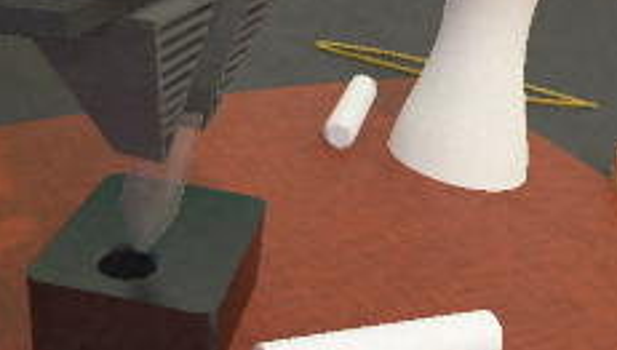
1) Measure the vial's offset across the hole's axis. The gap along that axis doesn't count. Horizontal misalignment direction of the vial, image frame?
right

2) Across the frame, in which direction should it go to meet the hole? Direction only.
left

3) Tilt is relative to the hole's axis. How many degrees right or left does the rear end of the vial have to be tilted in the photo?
10.1° left.

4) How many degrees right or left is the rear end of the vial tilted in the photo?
10.1° right.

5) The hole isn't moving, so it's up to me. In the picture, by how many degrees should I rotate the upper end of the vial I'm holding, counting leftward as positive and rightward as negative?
10.1°
